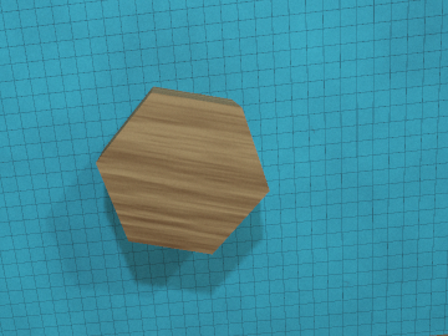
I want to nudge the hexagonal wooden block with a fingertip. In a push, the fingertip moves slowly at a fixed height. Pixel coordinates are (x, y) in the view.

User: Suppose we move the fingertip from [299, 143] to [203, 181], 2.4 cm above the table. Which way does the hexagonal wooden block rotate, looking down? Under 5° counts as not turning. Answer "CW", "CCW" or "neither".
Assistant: CW
